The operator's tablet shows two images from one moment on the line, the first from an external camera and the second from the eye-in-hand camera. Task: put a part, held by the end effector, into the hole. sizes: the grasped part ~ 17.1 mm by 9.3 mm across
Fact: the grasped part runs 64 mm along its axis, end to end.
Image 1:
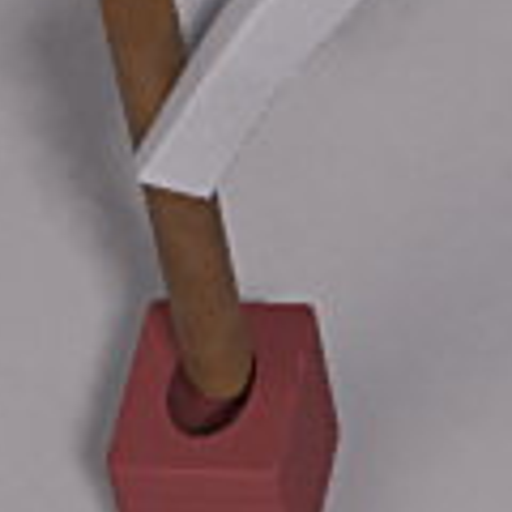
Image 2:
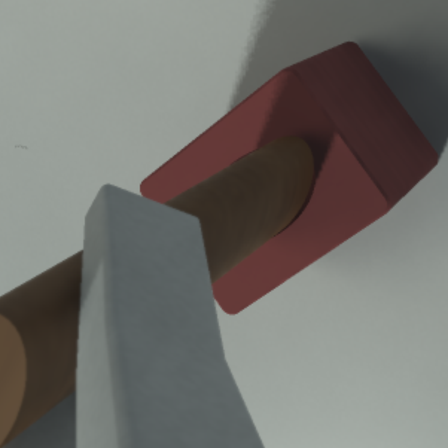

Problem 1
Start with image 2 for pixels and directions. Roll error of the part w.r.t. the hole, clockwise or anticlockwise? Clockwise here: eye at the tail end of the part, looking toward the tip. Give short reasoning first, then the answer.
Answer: Across its tip, its midline runs from (244, 169) to (299, 210)
Matched to the hole, that would run from (251, 161) to (291, 217)
So it's rolled about 19° anticlockwise
So: anticlockwise
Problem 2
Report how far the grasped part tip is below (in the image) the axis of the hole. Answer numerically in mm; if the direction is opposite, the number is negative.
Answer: -2.0
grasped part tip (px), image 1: (216, 354)
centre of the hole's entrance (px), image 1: (211, 383)
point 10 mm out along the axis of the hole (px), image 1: (199, 332)
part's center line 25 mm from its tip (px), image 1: (187, 223)
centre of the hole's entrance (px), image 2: (257, 196)
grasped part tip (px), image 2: (271, 189)
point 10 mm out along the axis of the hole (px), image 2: (226, 217)
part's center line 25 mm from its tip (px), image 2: (187, 246)
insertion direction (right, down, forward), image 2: [0.41, -0.21, 0.89]
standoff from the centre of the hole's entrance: 2.0 mm
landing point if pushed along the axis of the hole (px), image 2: (277, 185)
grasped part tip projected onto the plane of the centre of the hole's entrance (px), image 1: (219, 364)
